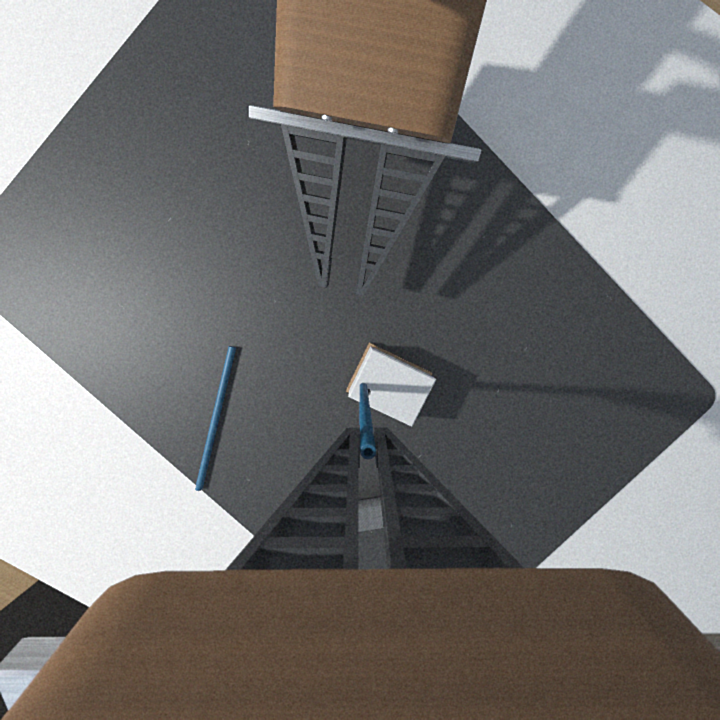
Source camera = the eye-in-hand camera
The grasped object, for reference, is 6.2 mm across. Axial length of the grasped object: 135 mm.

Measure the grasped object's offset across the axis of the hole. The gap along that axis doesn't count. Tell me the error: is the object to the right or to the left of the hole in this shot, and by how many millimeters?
To the left, 3 millimeters
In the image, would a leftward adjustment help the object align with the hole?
No
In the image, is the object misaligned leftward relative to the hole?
Yes
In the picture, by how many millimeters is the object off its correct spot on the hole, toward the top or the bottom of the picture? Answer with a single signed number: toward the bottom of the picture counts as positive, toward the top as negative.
-5 mm
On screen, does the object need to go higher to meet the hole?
No
